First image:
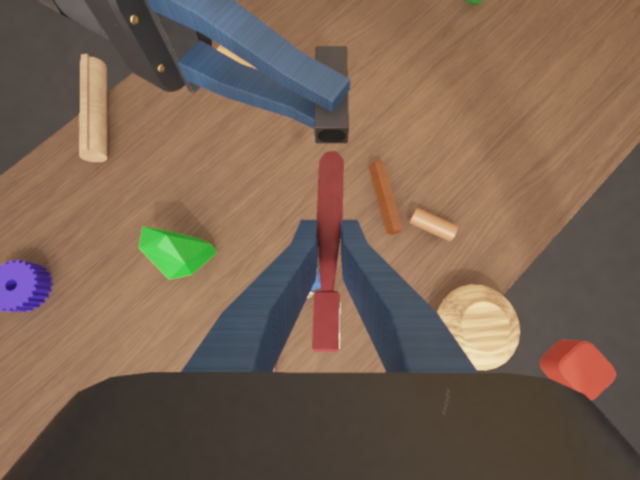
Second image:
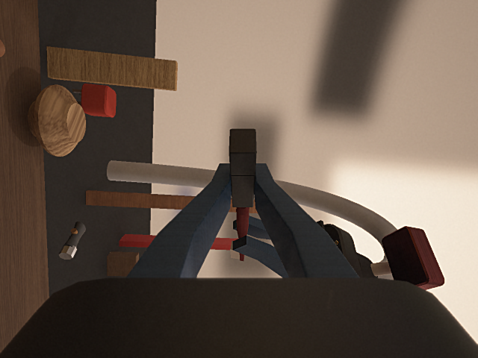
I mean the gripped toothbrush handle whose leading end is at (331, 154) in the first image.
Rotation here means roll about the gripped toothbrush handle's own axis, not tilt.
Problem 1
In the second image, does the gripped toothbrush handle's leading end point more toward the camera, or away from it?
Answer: toward
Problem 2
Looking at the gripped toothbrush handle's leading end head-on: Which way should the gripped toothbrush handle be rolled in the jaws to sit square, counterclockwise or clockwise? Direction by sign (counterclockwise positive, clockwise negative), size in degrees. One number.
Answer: 9
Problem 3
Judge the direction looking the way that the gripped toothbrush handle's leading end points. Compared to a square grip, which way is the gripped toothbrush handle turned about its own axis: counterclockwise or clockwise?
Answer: counterclockwise
